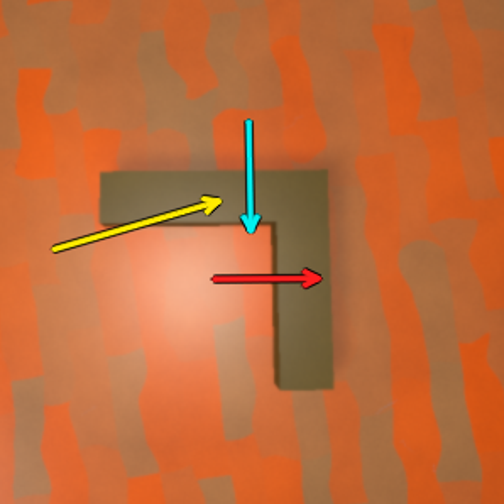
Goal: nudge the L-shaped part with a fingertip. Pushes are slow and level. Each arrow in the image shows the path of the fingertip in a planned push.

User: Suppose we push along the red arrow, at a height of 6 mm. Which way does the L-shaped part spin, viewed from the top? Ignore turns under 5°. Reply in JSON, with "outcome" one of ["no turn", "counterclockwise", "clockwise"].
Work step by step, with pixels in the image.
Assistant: The push goes from (214, 279) to (318, 278).
In the image, it goes mostly right.
The center of mass is at (249, 242).
The push's line passes below the center of mass.
Pushing right, below the center of mass, turns it counterclockwise.
Answer: {"outcome": "counterclockwise"}
